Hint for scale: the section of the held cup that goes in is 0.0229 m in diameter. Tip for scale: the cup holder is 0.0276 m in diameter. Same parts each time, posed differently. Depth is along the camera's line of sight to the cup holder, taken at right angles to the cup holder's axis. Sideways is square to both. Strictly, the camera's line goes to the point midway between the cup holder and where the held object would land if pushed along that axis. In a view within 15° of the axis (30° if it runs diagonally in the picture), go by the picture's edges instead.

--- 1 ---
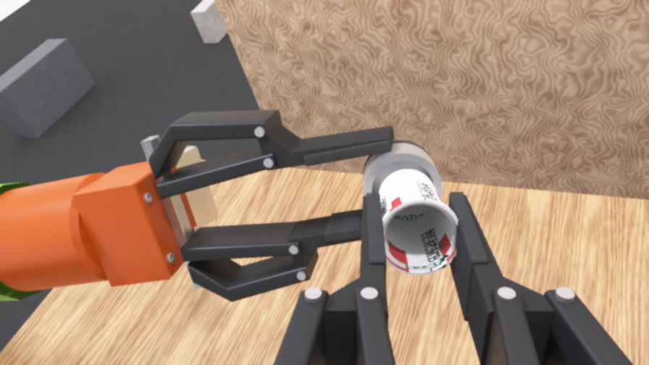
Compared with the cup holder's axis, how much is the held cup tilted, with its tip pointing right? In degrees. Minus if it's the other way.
-1
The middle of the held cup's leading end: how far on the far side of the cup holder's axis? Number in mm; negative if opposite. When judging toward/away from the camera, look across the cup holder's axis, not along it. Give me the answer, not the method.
-4.6
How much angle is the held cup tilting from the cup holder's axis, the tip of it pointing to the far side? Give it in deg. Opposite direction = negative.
0
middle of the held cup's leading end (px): (406, 196)
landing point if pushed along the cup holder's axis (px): (402, 180)

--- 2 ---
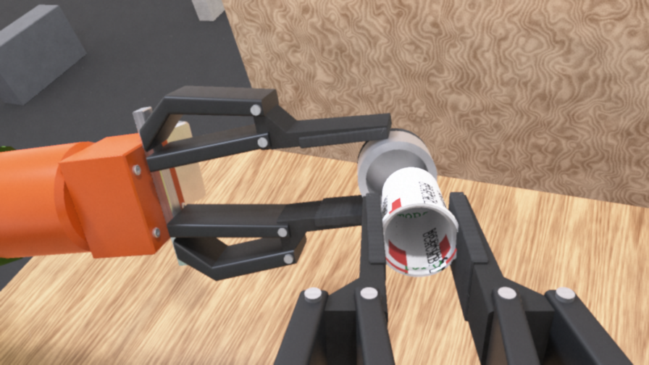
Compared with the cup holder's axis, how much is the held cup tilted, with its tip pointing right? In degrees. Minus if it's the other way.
2
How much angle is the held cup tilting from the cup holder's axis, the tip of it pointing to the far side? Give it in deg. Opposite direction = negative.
-1
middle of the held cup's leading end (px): (410, 194)
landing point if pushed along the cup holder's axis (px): (406, 178)

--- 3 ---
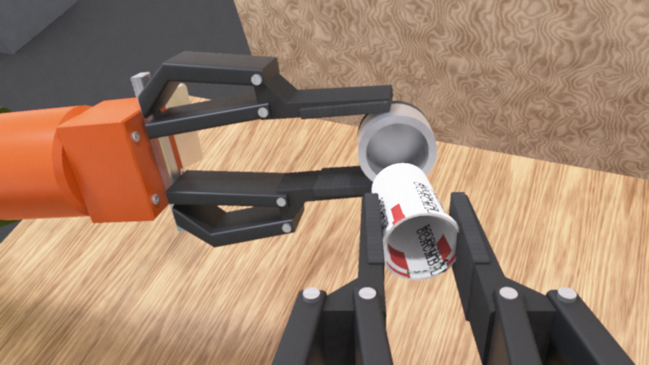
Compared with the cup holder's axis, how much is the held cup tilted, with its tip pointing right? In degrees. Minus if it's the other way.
-5
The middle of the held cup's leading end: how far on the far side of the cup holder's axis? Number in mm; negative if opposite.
5.6
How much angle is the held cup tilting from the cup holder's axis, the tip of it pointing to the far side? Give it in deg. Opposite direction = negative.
-5
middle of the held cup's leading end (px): (399, 188)
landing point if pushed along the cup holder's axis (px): (395, 165)

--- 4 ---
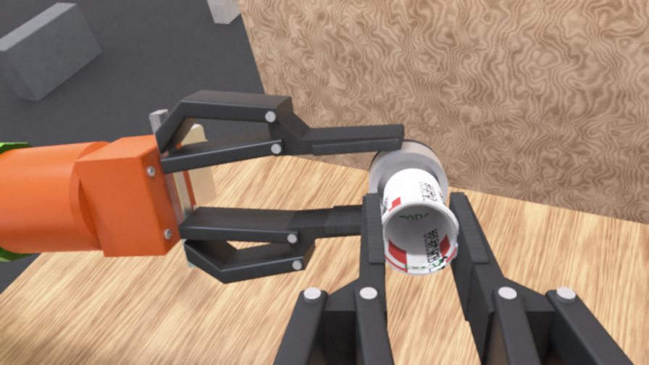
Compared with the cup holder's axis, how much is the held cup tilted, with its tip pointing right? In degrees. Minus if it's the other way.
2
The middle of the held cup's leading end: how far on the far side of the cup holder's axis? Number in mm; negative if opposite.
-4.3
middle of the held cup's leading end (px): (412, 195)
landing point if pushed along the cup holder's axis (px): (408, 180)

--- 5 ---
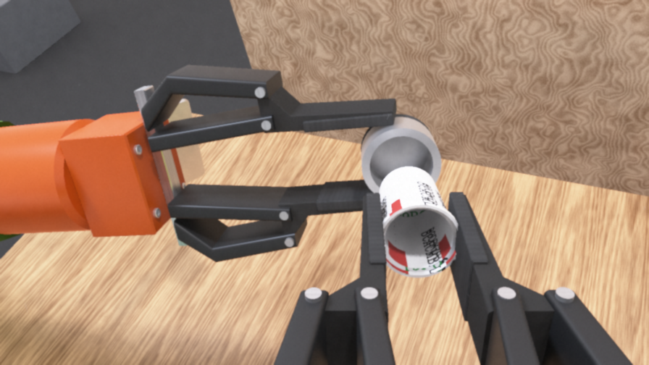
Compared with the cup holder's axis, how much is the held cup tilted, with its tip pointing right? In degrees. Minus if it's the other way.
0
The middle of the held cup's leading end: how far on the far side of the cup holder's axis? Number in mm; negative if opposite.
4.2
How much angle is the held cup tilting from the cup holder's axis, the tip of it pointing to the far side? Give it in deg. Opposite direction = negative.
0
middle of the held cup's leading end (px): (407, 192)
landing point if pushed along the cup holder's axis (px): (403, 174)

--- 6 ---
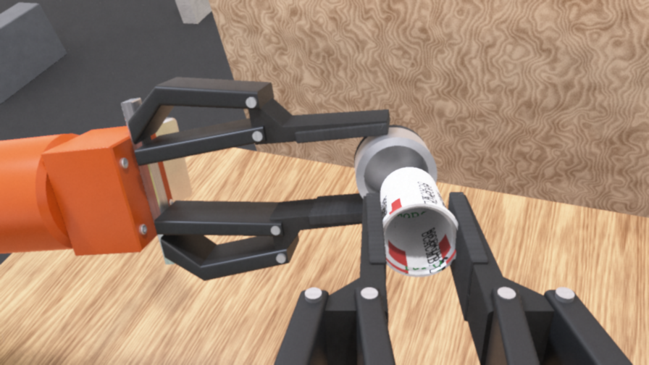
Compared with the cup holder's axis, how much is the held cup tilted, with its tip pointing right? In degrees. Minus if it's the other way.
3
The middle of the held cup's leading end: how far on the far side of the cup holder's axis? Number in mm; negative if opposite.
4.2
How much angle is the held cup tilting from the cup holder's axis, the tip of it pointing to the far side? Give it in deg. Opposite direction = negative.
-1
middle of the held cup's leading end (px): (408, 193)
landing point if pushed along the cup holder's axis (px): (404, 183)
